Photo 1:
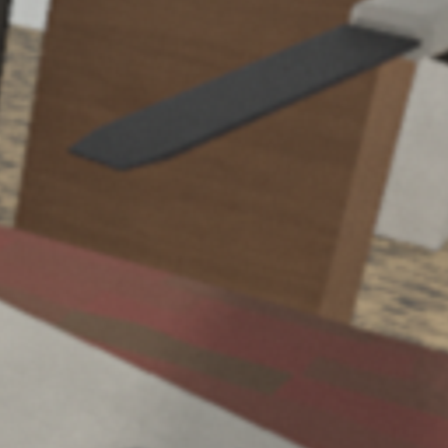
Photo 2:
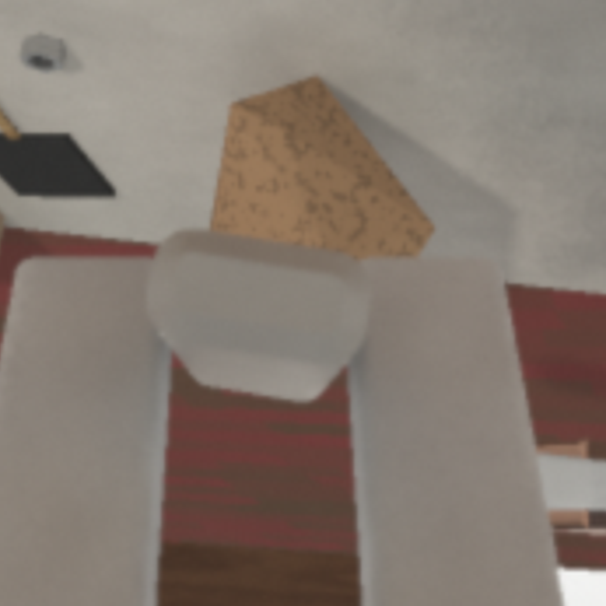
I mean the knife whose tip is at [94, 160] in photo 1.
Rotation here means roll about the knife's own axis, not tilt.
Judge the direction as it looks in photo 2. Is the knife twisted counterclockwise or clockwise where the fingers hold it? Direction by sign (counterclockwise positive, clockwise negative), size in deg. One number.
-9

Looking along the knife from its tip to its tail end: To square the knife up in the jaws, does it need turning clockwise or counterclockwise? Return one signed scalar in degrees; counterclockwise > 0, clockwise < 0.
-9

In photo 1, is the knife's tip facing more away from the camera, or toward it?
toward

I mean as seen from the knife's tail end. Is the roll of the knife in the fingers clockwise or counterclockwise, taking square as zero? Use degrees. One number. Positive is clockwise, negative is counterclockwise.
+9

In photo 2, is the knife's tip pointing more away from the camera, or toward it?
away

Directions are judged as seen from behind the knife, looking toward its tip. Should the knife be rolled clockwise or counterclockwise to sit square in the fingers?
counterclockwise
